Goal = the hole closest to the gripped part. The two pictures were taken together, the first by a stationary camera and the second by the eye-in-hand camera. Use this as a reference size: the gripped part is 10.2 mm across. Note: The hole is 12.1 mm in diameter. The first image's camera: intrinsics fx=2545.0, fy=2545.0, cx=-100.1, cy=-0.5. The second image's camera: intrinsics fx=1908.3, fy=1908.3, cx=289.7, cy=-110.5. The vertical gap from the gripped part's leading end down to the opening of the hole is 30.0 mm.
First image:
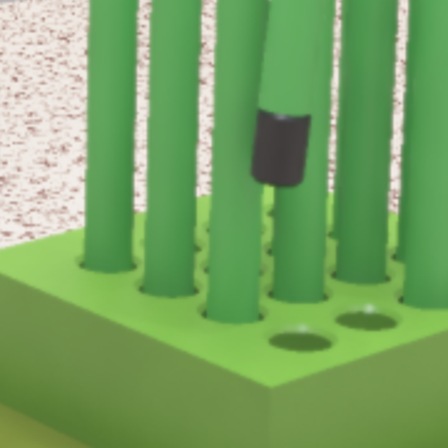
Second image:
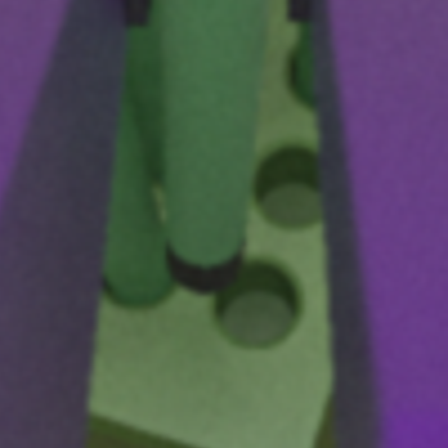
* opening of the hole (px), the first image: (300, 338)
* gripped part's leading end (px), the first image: (276, 182)
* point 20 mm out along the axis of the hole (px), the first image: (304, 238)
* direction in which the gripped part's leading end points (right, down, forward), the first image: [-0.09, 0.98, 0.19]
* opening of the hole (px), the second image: (256, 300)
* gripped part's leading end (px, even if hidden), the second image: (204, 258)
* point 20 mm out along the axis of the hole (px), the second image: (254, 274)
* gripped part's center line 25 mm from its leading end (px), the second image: (207, 198)
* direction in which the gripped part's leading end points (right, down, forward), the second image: [-0.05, 0.46, 0.89]
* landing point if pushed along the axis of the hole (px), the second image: (212, 300)
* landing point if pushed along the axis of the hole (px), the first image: (270, 331)
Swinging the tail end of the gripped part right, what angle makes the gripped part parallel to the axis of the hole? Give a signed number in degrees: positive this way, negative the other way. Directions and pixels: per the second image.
-3
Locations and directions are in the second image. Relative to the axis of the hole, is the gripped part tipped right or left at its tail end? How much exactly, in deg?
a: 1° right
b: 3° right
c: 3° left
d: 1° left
b
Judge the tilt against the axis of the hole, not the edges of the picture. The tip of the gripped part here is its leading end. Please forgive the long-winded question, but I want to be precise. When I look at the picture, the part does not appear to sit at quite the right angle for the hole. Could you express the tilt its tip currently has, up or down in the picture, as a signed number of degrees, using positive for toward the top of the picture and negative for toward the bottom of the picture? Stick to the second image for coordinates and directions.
-5°
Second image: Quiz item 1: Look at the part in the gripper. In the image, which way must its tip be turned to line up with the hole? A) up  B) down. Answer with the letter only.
A
